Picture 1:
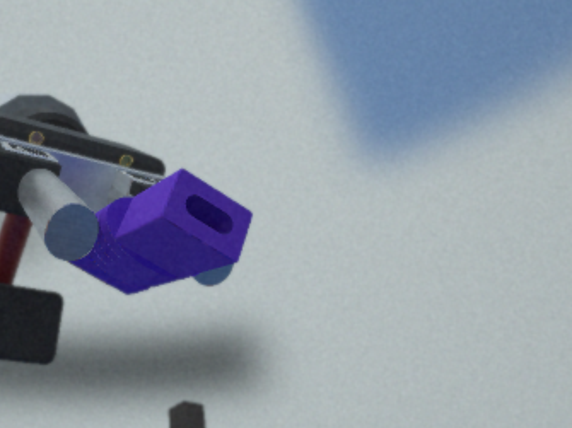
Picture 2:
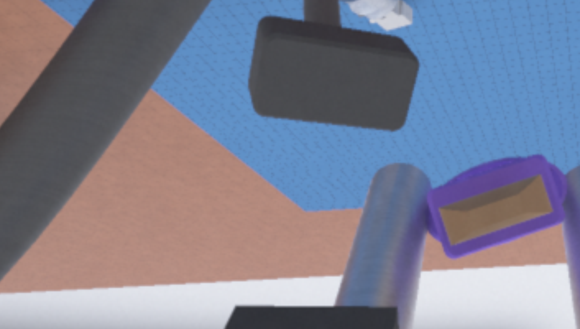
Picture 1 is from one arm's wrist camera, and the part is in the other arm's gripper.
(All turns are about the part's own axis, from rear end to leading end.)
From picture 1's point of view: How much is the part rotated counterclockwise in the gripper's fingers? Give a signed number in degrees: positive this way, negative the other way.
-19

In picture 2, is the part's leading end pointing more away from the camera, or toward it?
Away

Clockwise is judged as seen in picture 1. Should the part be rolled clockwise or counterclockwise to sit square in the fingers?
Counterclockwise

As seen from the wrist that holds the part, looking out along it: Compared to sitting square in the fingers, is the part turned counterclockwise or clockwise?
Counterclockwise
